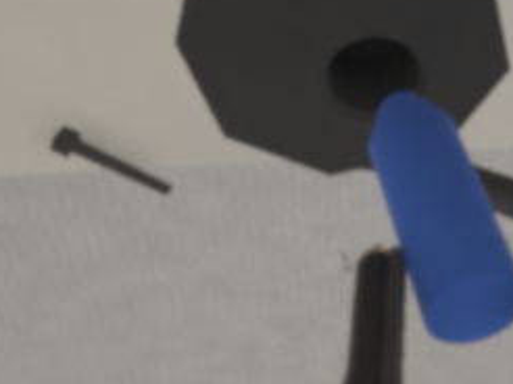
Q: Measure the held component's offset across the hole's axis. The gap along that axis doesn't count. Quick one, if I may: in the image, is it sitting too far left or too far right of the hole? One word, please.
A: right
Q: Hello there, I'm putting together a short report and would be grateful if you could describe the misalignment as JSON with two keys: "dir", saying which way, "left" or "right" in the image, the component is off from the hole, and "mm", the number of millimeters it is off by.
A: {"dir": "right", "mm": 4}
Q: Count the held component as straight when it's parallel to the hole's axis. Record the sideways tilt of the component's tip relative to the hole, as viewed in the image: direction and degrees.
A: Left, 9°
